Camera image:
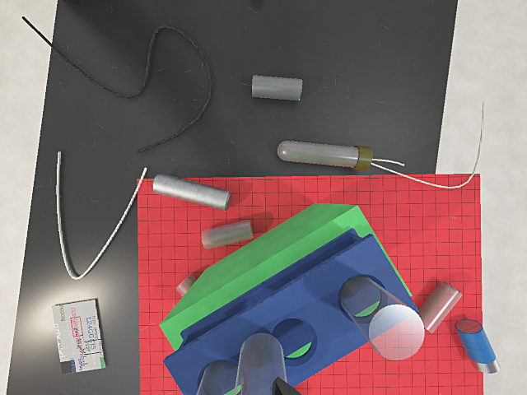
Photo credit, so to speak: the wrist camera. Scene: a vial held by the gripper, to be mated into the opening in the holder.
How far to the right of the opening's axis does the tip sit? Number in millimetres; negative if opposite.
-17.4
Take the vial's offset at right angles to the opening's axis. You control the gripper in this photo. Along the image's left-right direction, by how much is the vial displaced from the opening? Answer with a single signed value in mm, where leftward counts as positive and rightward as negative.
+17.4 mm
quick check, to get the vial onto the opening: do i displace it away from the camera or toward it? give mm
toward the camera, 2.7 mm
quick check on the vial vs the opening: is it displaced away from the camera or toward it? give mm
away from the camera, 2.7 mm
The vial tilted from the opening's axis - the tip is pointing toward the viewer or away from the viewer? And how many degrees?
0°
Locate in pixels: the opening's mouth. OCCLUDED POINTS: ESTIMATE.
(292, 341)
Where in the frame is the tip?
(261, 353)
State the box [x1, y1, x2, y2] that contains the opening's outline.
[271, 320, 313, 362]
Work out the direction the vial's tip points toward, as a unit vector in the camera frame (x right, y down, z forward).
[-0.01, 0.00, 1.00]
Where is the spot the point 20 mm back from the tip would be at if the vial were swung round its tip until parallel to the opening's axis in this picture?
(261, 382)
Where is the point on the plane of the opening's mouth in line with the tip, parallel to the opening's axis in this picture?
(261, 349)
